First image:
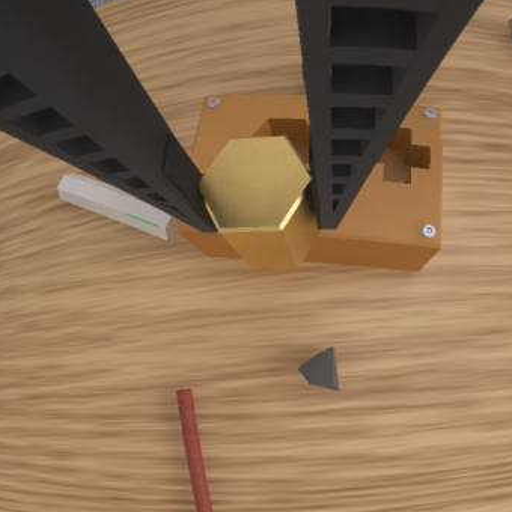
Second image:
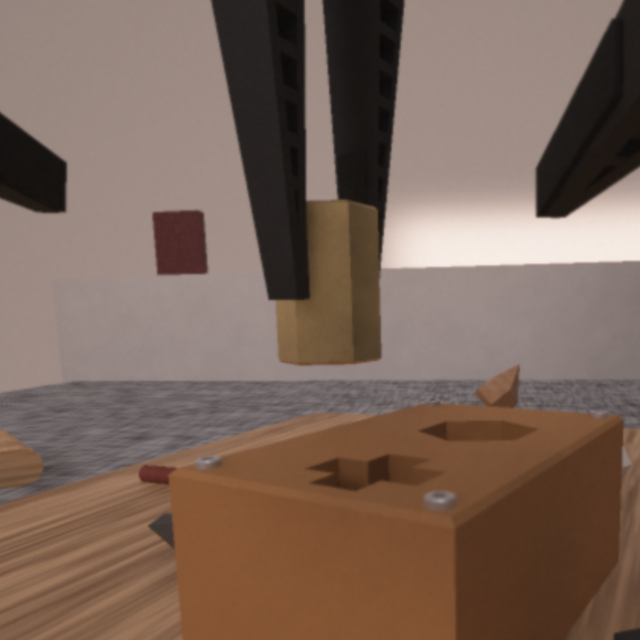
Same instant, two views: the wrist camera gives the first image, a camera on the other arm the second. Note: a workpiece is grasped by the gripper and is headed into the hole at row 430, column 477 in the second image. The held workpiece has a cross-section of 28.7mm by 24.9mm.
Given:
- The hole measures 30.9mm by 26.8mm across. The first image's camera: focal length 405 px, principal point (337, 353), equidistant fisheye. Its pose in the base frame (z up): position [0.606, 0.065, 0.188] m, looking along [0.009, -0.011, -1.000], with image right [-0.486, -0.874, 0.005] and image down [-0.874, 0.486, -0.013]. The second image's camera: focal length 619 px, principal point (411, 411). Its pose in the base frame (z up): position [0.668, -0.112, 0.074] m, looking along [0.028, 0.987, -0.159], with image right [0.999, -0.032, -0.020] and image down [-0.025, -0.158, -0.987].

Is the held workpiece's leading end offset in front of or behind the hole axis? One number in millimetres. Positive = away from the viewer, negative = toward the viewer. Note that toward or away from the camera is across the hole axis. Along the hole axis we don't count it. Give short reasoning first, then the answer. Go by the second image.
The second image: leading end at (330, 361), hole at (477, 430)
The first image: leading end at (277, 233), hole at (281, 145)
Let g be the gap along the axis, d the offset away from the second image's camera, and s the offset to the right in the second image
s ≈ -38.9 mm
In the second image it looks 19.1 mm out along the axis: 0.98 g + 0.19 d + 0.02 s = 19.1
In the first image it looks -8.4 mm across the axis (right is positive): -0.97 d - 0.25 s = -8.4
Solving: g = 16.7 mm, d = 18.7 mm
=> 18.7

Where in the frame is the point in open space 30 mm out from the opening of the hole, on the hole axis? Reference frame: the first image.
(271, 102)

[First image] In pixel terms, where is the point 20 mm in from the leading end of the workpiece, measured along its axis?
(267, 211)

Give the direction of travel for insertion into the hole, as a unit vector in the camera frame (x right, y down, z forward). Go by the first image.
[-0.01, 0.01, 1.00]

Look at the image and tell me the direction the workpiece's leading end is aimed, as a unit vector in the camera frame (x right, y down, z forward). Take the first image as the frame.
[-0.01, 0.01, 1.00]

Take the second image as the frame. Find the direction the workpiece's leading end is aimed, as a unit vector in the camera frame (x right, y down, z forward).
[0.02, 0.99, 0.16]

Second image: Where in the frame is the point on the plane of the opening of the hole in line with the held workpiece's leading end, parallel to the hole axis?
(332, 420)

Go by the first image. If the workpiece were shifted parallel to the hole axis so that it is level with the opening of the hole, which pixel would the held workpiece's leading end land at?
(283, 247)
